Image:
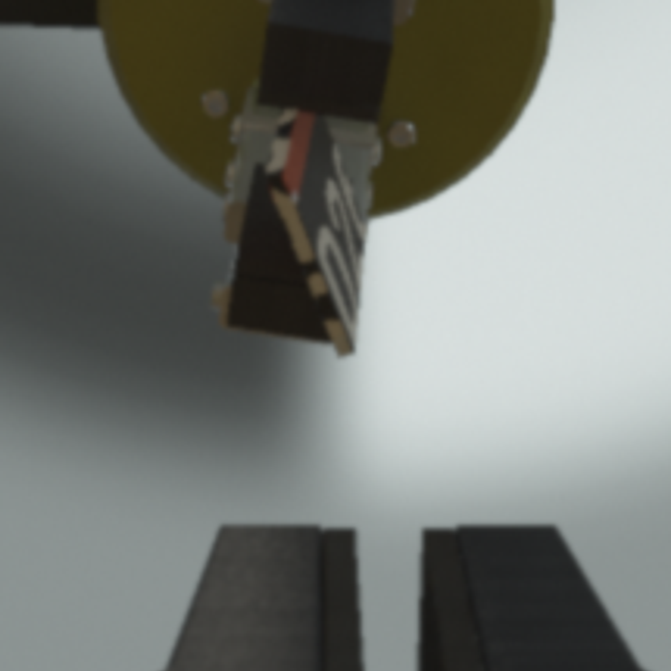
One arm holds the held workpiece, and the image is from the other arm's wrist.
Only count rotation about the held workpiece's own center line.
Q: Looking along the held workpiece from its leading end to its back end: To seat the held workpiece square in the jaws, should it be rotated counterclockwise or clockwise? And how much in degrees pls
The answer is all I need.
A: clockwise, 29°
